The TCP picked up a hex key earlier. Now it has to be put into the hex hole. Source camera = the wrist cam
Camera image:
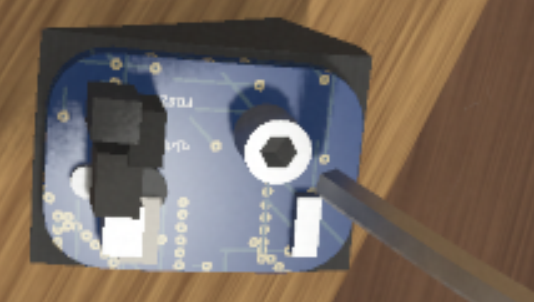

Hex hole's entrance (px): (278, 152)
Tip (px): (330, 184)
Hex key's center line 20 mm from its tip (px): (403, 234)
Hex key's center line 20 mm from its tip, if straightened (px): (378, 241)
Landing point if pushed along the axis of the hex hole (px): (328, 182)
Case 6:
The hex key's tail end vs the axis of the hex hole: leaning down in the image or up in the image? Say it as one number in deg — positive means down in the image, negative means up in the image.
0
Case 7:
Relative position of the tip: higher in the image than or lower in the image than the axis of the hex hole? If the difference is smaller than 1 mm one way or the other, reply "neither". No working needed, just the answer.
Lower
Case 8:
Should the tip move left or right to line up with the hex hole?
Left
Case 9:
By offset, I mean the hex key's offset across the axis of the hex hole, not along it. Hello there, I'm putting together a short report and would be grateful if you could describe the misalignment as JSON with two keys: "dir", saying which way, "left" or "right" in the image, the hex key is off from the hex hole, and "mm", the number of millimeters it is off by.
{"dir": "right", "mm": 7.0}
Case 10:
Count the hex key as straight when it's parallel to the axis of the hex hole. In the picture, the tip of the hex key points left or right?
left
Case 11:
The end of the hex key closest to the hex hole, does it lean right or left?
It leans left.
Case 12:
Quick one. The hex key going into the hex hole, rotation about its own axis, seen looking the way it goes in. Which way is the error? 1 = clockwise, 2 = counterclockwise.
2
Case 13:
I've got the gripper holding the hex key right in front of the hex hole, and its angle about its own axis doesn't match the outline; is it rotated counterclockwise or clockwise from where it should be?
It's rotated 15° counterclockwise from where it should be.
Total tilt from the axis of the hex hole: 10°
